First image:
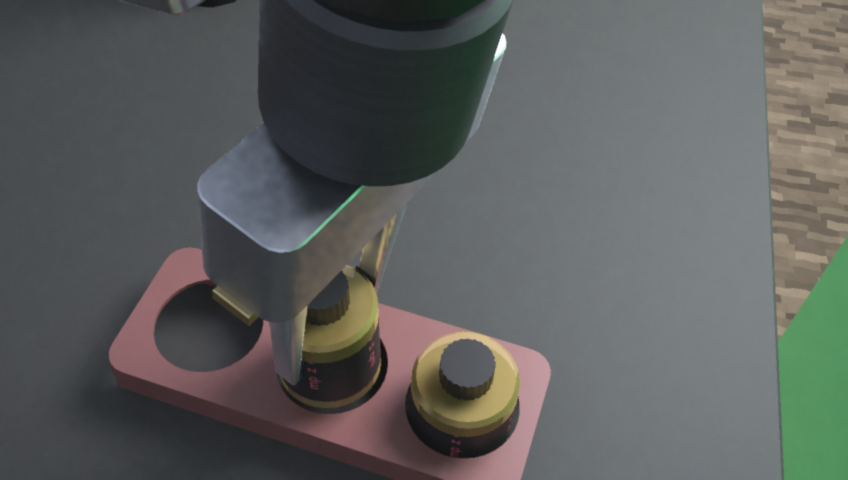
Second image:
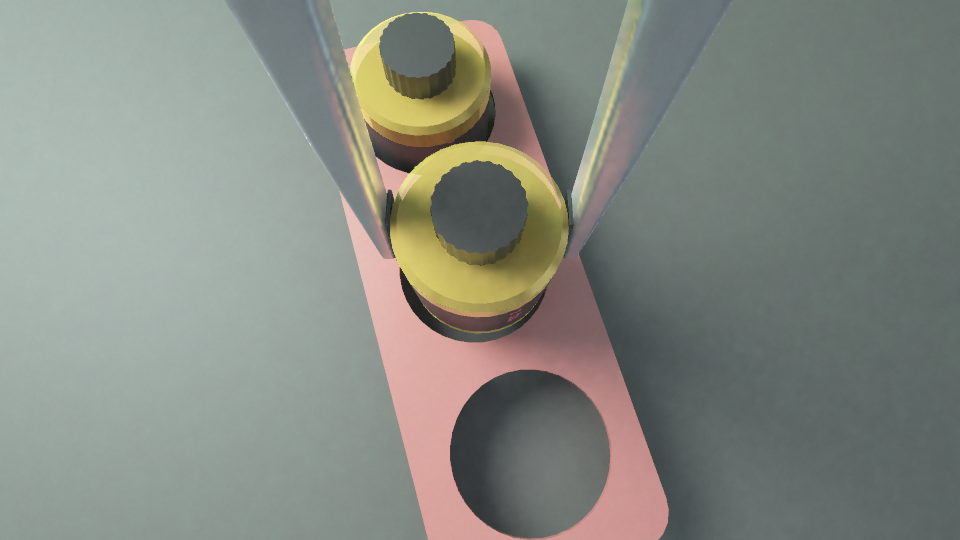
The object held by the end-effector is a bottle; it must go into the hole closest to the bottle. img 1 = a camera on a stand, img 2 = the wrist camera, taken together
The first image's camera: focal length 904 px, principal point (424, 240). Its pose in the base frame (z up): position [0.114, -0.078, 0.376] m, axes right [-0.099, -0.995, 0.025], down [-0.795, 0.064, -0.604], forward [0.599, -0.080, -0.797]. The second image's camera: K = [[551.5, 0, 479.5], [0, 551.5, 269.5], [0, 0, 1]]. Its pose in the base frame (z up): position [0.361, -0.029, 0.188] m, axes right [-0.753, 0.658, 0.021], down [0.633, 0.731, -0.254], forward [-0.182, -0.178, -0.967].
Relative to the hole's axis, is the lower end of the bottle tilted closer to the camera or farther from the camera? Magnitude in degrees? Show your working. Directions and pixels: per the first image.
If it were straight, the bottle would be seen about 30° from end-on
It's seen about 32° from end-on
Its rear end leans 32 - 30 = 2° farther from the camera, so its lower end points closer to the camera
=> closer, 2 degrees
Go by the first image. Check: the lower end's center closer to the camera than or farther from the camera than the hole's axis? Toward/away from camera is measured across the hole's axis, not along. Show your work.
The first image: lower end at (330, 364), hole at (332, 363)
The second image: lower end at (479, 266), hole at (474, 267)
Let g be the gap along the axis, d the offset away from the first image's camera, and s the offset to the right in the first image
s ≈ -1.0 mm
In the first image it looks -0.7 mm out along the axis: 0.49 g + 0.87 d = -0.7
In the second image it looks 0.5 mm out along the axis: 0.26 g - 0.71 d + 0.66 s = 0.5
Solving: g = 0.9 mm, d = -1.3 mm
=> closer
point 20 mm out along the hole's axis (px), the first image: (329, 341)
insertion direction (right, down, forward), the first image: [-0.02, 0.60, 0.80]
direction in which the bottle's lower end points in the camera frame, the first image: [-0.01, 0.63, 0.78]
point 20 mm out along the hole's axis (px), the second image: (475, 251)
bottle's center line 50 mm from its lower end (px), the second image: (479, 222)
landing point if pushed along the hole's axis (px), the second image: (479, 267)
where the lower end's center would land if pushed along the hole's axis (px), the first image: (330, 365)
